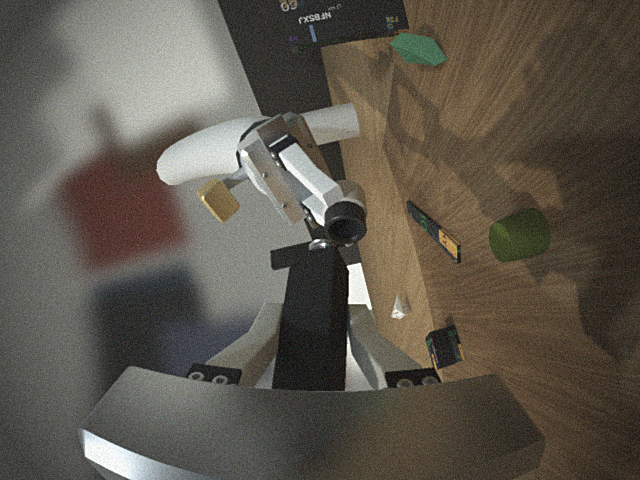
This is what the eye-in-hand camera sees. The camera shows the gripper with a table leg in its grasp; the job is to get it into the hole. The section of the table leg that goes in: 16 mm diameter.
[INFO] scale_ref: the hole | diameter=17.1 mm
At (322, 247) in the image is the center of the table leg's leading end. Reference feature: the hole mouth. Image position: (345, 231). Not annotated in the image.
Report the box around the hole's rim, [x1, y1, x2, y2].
[330, 221, 359, 240]

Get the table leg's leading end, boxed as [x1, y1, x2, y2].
[310, 238, 335, 254]

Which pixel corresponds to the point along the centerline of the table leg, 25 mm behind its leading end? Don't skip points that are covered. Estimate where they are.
(319, 284)

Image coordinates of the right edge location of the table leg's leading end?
(335, 247)

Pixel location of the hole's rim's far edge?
(345, 240)

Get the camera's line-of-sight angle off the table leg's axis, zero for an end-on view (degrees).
51

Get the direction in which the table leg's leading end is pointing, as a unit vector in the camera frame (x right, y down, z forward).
[0.07, -0.76, 0.65]

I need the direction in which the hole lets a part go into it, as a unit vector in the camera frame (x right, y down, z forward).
[0.03, -0.76, 0.65]

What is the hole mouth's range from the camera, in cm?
15.8 cm

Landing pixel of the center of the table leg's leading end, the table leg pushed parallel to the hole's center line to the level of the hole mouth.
(323, 234)

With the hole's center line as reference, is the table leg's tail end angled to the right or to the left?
Left

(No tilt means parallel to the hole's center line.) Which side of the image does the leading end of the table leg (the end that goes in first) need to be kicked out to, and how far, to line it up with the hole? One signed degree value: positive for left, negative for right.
2°

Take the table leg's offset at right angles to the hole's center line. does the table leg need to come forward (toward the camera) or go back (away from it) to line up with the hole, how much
forward, 2.9 mm

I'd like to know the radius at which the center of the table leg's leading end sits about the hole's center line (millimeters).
13.6
